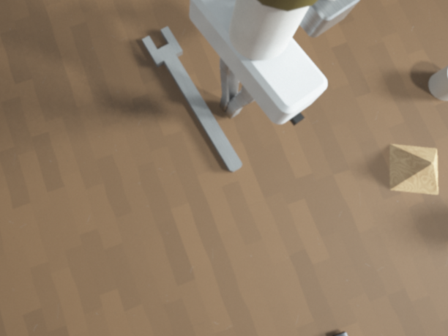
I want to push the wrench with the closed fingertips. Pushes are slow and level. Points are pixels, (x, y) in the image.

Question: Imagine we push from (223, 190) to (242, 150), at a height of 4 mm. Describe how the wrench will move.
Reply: It slides, and turns counterclockwise by about 15° (seen from above).
